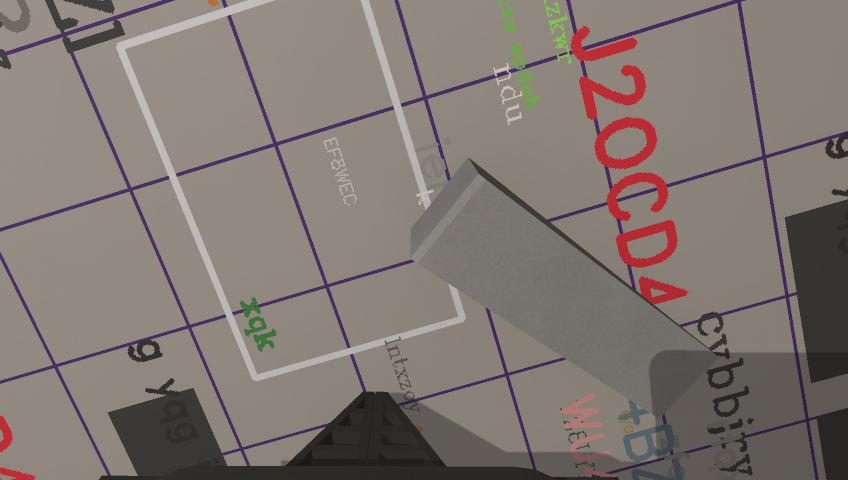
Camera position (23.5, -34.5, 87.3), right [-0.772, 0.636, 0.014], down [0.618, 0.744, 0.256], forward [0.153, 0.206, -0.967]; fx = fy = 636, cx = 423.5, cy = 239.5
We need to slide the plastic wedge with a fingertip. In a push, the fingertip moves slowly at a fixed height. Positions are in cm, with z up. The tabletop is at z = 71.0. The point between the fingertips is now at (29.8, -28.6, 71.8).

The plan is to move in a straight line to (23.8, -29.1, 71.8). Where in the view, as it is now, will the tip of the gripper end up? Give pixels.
(540, 253)

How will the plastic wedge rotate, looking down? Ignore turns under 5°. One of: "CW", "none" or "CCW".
CW
